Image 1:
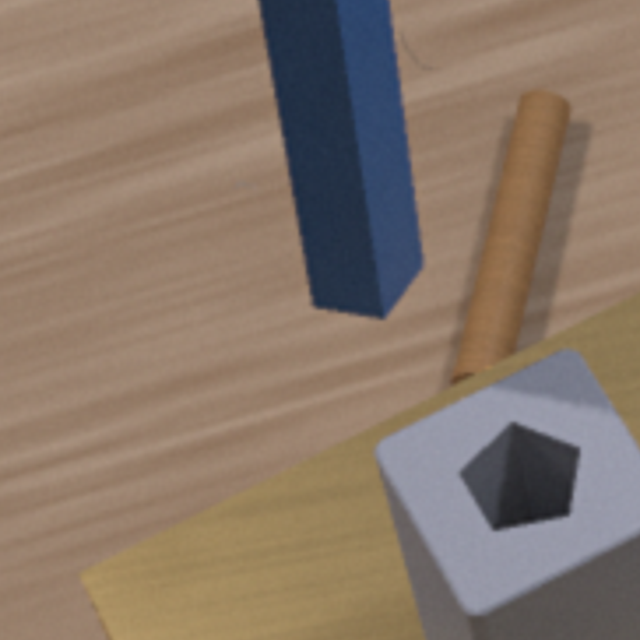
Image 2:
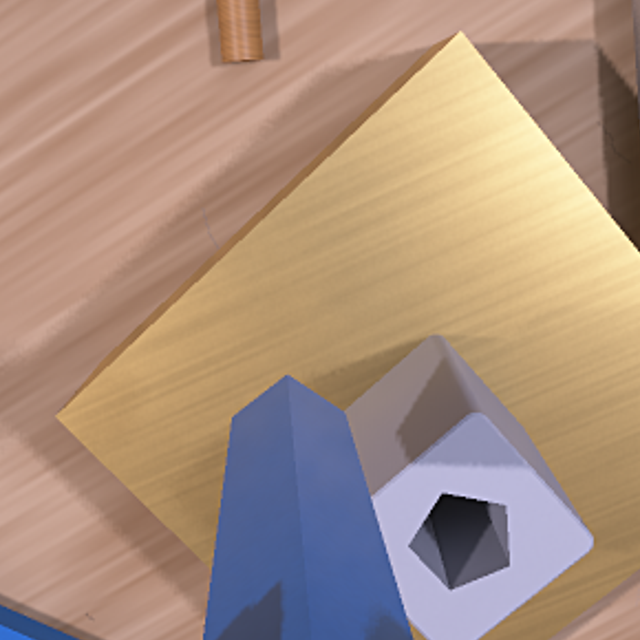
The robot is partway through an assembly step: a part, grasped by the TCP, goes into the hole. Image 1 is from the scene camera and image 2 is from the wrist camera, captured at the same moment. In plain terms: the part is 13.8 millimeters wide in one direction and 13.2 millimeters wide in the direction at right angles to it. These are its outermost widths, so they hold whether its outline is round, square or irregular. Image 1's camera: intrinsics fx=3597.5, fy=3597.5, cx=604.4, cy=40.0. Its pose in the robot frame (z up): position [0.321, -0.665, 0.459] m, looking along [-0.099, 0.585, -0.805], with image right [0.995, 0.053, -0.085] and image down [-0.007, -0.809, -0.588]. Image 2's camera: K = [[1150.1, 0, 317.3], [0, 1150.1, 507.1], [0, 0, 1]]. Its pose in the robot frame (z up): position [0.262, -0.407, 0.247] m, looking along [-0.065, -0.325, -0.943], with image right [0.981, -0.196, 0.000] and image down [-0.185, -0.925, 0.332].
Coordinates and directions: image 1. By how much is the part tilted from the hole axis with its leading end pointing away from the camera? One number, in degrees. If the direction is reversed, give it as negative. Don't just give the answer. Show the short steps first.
If it were straight, the part would be seen about 34° from end-on
It's seen about 34° from end-on
Its tail end leans 34 - 34 = 0°
So: 0
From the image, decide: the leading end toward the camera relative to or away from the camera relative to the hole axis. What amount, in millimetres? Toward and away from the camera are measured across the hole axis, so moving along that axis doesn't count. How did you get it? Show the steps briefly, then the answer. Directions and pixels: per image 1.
Image 1: leading end at [362, 276], hole at [522, 477]
Image 2: leading end at [289, 431], hole at [463, 540]
Let g be the gap along the axis, d the offset away from image 1's camera, and s the offset to the right in image 1
s ≈ -12.6 mm
In image 1 it looks 26.5 mm out along the axis: 0.5 g + 0.87 d + 0.03 s = 26.5
In image 2 it looks -19.5 mm out along the axis: 0.38 g - 0.92 d - 0.13 s = -19.5
Solving: g = 8.0 mm, d = 26.3 mm
So: 26.3 mm away
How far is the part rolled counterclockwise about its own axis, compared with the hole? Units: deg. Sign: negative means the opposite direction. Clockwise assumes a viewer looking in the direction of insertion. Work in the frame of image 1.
-23
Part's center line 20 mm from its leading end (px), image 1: [346, 176]
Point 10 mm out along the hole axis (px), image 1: [513, 433]
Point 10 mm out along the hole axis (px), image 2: [472, 568]
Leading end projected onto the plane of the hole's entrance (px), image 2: [290, 414]
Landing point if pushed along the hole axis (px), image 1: [372, 313]
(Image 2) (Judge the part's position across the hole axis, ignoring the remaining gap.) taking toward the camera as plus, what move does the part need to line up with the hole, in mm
-21.3 mm
